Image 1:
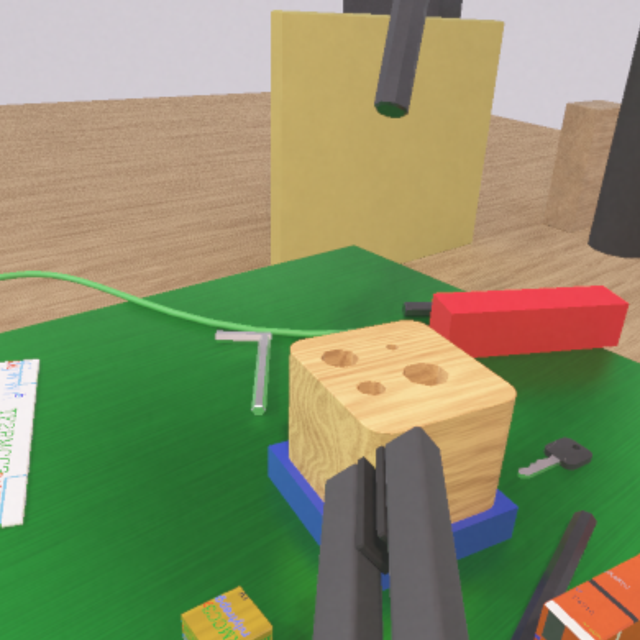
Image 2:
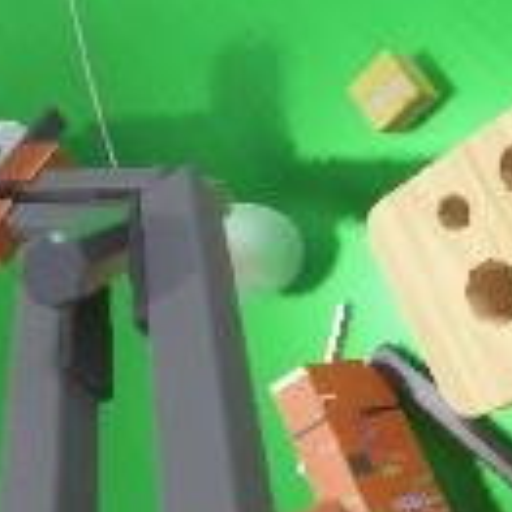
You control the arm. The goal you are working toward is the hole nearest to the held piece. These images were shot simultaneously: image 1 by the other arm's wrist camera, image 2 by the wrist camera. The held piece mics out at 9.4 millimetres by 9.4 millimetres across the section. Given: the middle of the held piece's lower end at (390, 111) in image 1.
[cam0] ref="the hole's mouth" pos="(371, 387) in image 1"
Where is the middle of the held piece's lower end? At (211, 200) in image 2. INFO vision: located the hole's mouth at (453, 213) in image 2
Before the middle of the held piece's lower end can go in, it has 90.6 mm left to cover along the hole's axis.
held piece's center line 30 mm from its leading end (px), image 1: (409, 10)
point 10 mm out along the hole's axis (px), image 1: (373, 361)
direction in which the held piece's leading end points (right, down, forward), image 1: [-0.18, 0.98, -0.03]
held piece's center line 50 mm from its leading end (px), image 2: (137, 233)
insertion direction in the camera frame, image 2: [0.77, 0.08, 0.64]
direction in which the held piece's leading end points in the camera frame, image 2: [0.32, -0.03, 0.95]
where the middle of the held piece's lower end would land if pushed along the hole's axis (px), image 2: (456, 208)
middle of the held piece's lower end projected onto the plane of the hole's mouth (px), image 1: (368, 385)
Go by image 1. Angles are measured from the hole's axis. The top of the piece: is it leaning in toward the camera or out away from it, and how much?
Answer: Out away from the camera, 32 degrees
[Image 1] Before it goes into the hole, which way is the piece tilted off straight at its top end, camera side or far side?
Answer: Far side
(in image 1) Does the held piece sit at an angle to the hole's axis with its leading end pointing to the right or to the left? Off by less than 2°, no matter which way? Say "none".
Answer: left
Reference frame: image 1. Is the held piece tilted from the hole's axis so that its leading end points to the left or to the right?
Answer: left
